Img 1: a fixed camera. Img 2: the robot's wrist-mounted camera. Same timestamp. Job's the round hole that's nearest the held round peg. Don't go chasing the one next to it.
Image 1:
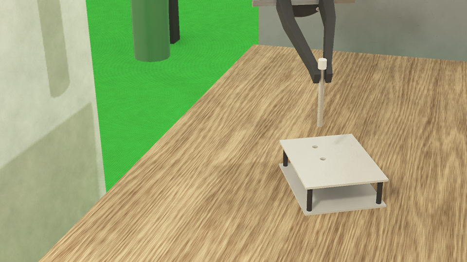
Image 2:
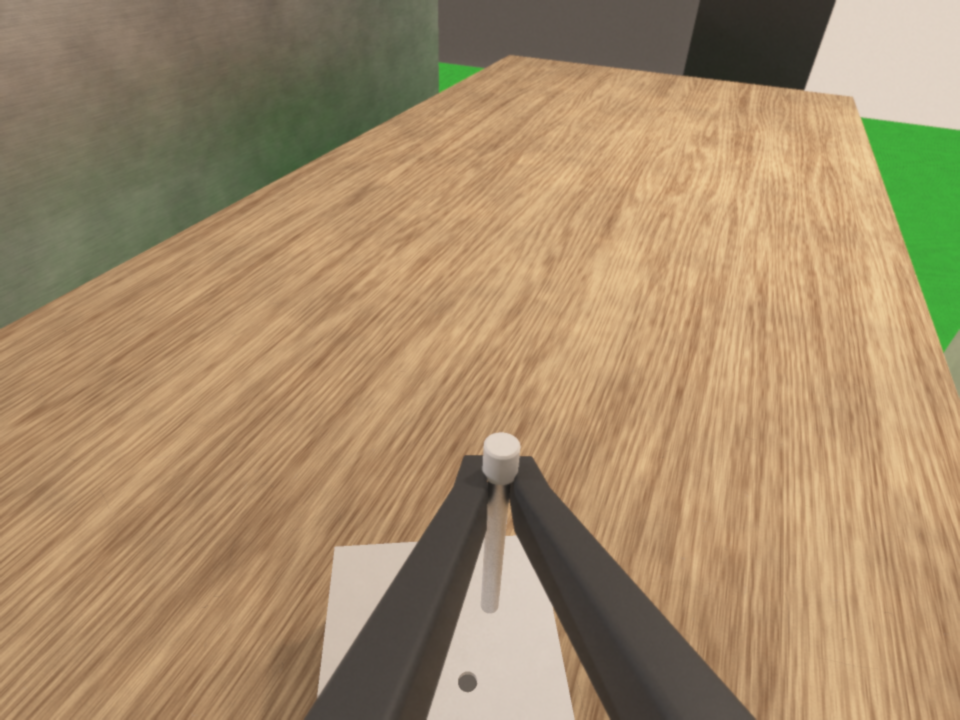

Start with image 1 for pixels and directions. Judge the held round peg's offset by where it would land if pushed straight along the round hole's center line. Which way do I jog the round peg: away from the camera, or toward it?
away
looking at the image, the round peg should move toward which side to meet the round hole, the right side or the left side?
the right side
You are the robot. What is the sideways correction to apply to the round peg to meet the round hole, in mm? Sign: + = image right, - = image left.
+4.3 mm
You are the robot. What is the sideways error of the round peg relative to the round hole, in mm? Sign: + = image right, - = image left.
-4.3 mm
